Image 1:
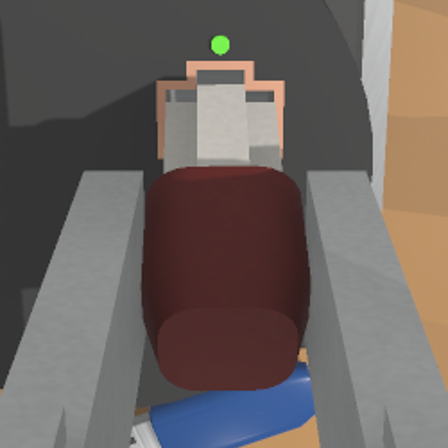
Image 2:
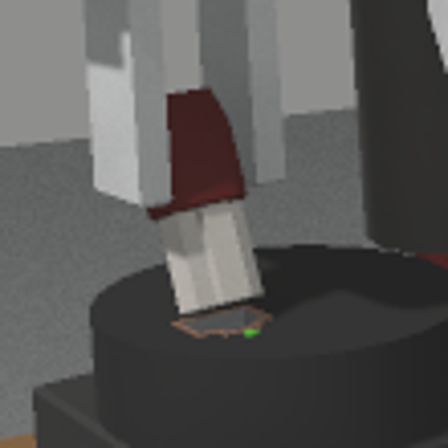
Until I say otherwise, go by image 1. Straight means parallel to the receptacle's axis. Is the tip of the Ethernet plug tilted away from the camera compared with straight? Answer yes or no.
no
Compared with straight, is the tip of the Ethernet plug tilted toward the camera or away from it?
The tip is tilted 20° toward the camera.
